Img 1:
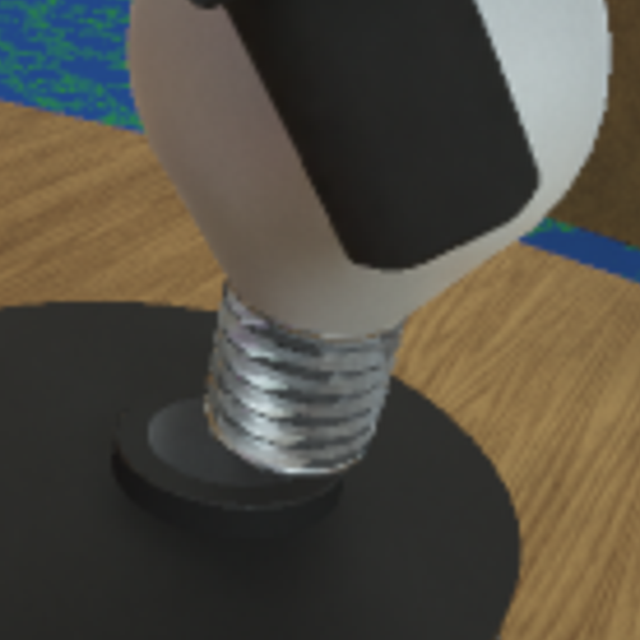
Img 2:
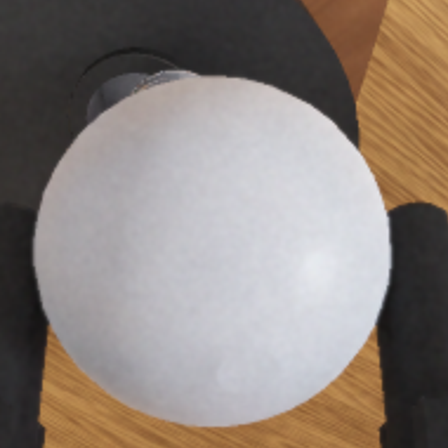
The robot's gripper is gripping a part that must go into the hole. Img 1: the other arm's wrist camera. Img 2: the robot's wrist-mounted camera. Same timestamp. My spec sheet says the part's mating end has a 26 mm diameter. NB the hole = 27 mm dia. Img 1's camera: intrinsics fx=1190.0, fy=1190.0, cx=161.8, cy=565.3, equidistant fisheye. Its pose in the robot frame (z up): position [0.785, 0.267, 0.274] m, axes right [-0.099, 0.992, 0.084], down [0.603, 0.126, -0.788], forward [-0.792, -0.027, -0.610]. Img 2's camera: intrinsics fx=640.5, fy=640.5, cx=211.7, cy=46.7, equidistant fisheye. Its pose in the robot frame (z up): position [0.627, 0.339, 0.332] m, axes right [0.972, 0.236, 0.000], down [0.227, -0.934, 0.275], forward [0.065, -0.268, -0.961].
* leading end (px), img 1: (287, 423)
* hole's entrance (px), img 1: (232, 438)
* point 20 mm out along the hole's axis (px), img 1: (247, 326)
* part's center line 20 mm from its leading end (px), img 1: (312, 313)
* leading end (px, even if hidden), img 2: (173, 116)
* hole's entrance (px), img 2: (136, 121)
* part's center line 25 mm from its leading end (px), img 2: (186, 160)
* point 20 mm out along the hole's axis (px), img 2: (127, 154)
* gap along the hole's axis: 9 mm
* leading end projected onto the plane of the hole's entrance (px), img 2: (175, 102)
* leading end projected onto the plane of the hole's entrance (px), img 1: (279, 475)
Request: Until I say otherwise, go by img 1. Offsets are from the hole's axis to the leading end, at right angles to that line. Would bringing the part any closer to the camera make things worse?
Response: Yes
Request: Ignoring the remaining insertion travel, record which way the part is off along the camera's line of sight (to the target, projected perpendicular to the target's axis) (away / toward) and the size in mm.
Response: Toward, 9 mm
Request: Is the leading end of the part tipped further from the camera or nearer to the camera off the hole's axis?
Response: further
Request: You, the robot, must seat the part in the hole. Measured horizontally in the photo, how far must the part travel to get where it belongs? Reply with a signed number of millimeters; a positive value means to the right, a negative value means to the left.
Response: -8 mm
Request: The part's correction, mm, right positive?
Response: -8 mm
